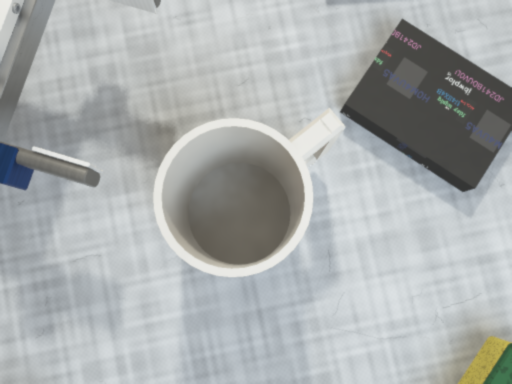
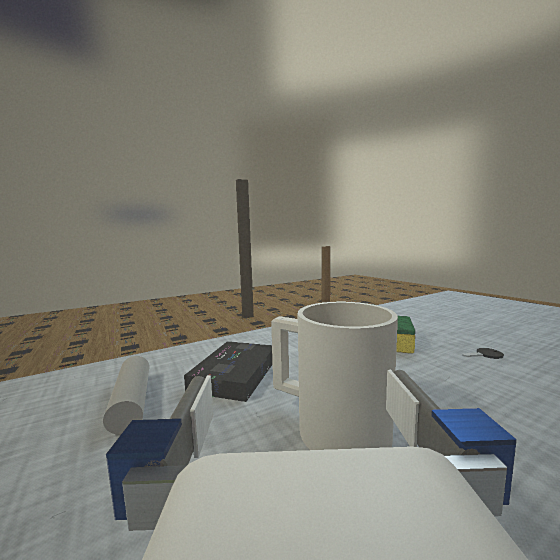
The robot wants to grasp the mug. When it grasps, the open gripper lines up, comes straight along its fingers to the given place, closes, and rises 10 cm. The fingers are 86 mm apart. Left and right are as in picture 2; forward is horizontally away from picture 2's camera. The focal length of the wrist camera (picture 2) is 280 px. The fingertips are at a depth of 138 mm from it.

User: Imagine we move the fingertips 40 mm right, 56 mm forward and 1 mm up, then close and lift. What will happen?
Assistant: It's held firmly, and lifts cleanly.
